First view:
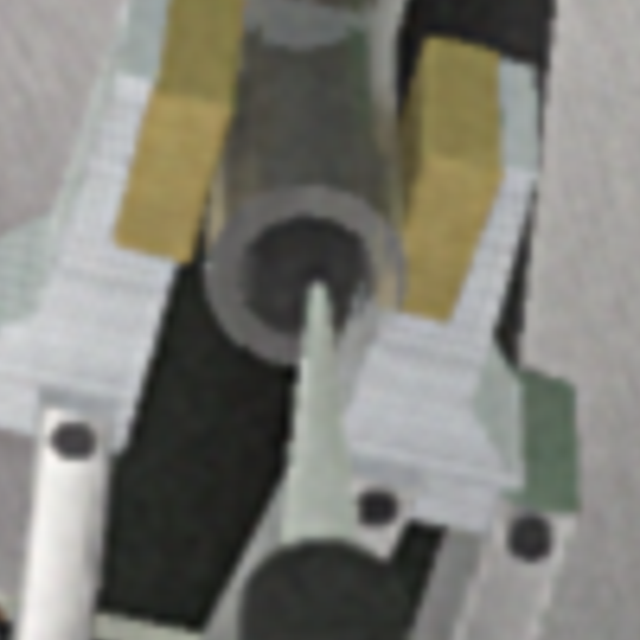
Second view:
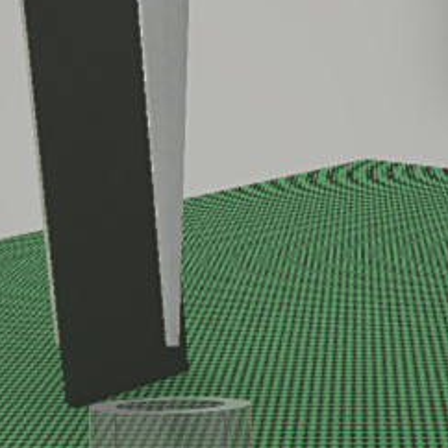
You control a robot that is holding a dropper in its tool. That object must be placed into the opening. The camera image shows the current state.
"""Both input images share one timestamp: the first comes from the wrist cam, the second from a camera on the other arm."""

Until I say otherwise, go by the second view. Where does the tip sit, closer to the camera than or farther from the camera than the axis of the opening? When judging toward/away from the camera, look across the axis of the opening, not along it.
farther
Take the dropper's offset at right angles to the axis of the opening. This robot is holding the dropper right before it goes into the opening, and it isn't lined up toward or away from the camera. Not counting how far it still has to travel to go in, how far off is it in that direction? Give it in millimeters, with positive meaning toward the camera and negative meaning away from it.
-1.9 mm
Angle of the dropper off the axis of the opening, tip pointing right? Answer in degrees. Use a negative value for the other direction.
0
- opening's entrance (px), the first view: (306, 277)
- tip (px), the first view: (318, 292)
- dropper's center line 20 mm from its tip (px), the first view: (319, 417)
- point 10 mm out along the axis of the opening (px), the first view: (307, 335)
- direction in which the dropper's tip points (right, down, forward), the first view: [0.00, -0.55, 0.84]
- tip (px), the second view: (172, 345)
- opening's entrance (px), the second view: (170, 404)
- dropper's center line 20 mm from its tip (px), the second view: (167, 157)
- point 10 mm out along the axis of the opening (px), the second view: (167, 306)
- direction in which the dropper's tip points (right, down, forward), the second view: [0.03, 0.99, -0.15]
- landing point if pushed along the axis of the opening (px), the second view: (174, 402)
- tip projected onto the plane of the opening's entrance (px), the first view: (317, 258)
